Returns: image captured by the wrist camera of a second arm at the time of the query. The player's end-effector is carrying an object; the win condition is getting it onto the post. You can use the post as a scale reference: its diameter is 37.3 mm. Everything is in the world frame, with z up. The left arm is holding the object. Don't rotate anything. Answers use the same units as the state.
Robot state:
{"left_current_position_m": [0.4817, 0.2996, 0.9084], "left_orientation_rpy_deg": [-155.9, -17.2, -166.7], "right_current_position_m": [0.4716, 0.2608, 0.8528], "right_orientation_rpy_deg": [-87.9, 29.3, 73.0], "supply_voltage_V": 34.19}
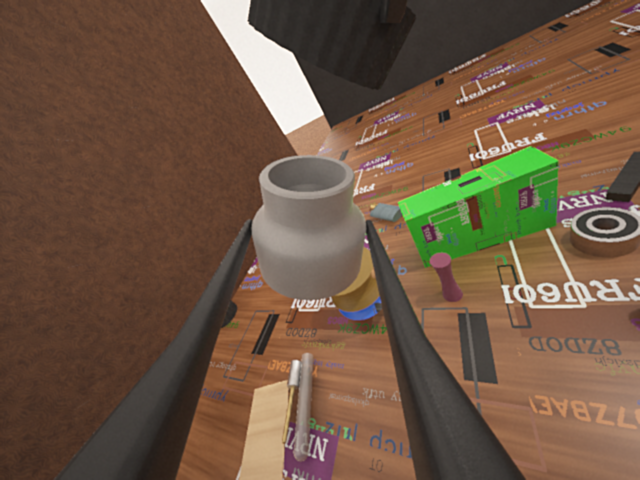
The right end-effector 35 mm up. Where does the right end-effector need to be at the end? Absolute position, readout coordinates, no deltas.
[0.4716, 0.2608, 0.8878]
